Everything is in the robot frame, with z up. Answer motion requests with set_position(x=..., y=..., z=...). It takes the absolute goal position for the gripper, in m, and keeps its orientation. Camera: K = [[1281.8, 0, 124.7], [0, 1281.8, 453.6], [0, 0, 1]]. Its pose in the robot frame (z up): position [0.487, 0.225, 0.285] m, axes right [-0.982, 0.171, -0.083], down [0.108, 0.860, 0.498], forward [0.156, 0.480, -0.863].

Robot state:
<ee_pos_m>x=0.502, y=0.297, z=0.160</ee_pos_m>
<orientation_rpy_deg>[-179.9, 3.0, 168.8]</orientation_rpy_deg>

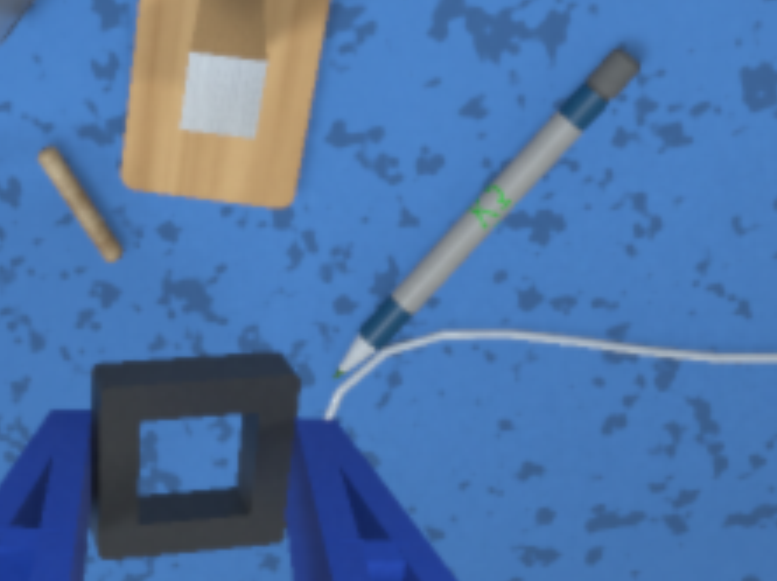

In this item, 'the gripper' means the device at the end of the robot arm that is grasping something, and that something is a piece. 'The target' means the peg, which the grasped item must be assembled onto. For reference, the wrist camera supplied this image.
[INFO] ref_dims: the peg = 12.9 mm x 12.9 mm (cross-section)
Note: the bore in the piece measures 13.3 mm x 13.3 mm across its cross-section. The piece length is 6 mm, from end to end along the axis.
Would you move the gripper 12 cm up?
set_position(x=0.502, y=0.297, z=0.280)
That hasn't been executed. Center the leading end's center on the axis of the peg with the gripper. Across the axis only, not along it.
set_position(x=0.497, y=0.280, z=0.160)
